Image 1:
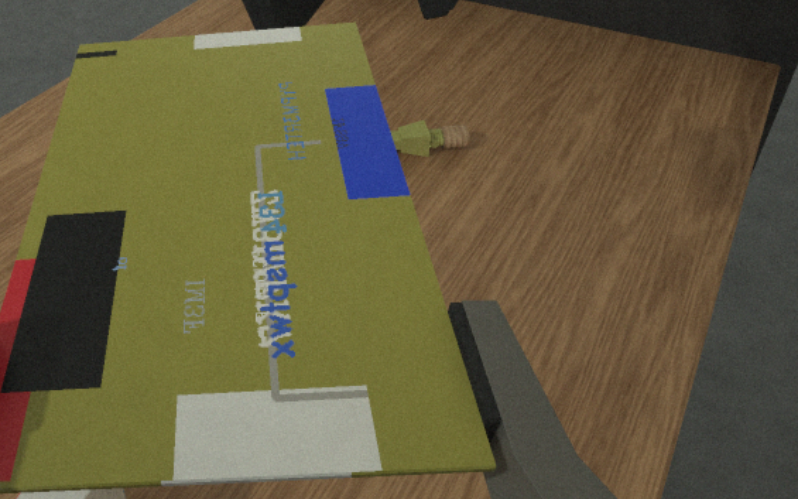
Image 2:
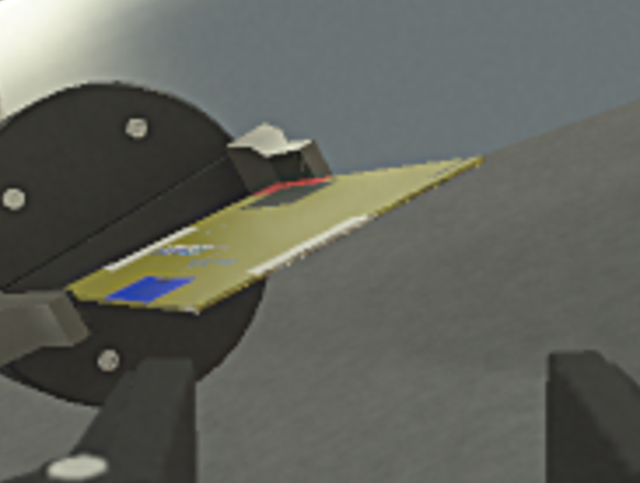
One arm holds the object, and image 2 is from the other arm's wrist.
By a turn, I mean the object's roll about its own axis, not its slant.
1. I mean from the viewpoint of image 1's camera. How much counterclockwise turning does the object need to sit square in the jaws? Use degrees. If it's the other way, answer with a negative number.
-5.4
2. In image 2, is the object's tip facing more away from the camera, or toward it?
toward
